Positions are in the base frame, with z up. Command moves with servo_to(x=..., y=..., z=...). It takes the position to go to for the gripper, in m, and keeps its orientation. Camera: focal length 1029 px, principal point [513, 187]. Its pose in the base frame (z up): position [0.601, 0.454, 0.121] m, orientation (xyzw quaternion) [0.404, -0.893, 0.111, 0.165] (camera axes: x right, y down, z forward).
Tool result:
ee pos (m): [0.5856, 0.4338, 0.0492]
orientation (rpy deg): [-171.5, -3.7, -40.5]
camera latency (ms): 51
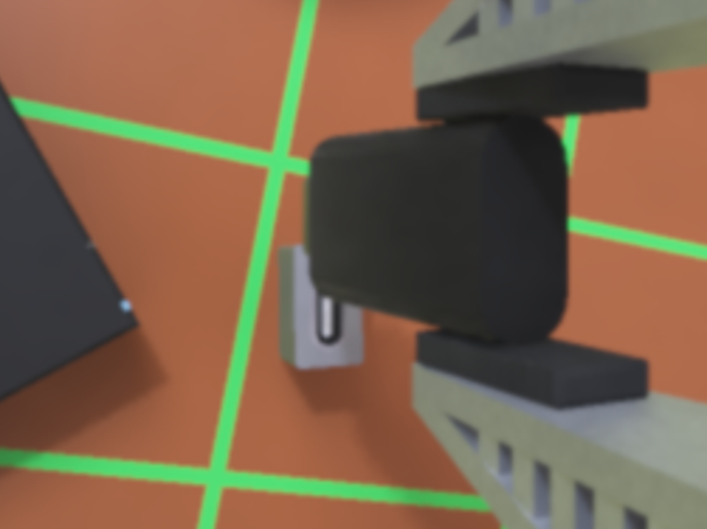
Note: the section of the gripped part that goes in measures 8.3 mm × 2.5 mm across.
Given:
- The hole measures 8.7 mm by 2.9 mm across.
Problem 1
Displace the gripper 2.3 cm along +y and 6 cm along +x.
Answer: servo_to(x=0.6456, y=0.4568, z=0.0492)

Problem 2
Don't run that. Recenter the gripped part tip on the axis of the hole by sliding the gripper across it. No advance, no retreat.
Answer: servo_to(x=0.5760, y=0.4368, z=0.0492)
